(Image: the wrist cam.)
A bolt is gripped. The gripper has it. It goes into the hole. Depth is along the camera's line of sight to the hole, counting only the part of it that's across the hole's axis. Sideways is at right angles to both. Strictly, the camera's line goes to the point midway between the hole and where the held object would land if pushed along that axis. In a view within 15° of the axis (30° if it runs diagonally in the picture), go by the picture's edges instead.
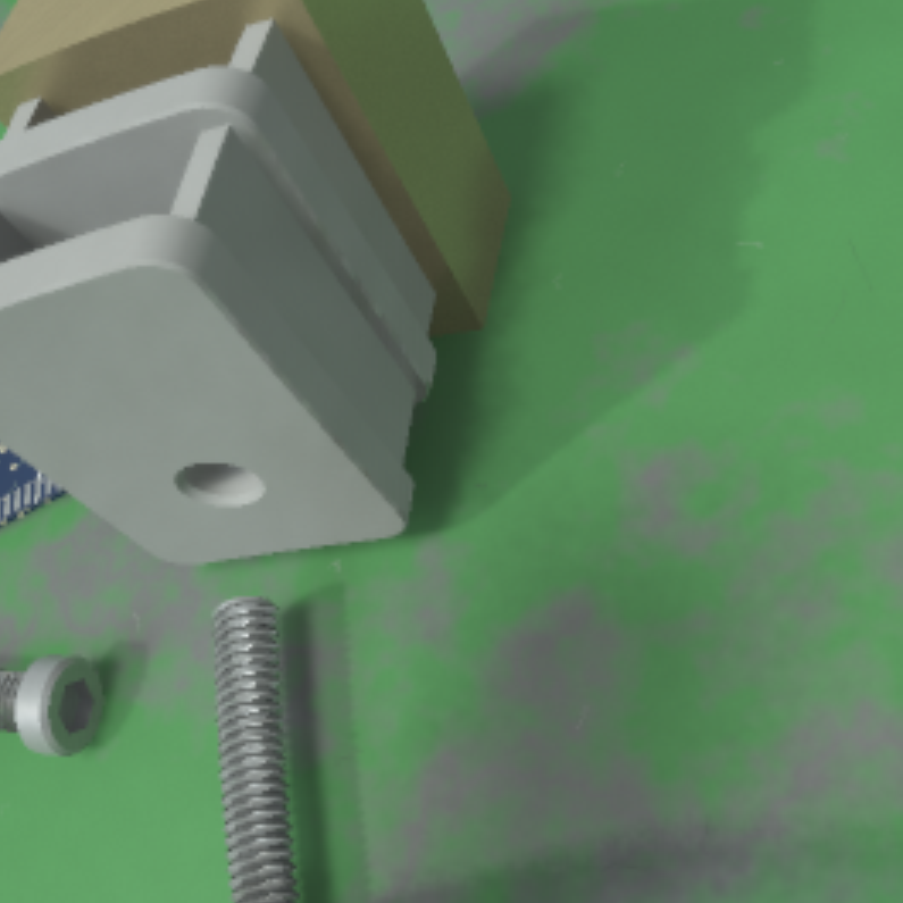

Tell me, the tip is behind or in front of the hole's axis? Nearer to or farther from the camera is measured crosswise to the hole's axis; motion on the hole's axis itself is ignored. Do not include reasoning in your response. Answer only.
behind

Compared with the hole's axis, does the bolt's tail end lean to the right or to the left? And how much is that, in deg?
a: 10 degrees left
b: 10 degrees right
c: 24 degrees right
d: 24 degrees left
b
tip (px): (245, 610)
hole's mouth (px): (219, 485)
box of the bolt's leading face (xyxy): [213, 594, 277, 625]
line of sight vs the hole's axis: 64 degrees
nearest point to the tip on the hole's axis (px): (205, 554)
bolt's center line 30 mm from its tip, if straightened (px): (214, 866)
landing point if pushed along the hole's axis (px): (256, 545)
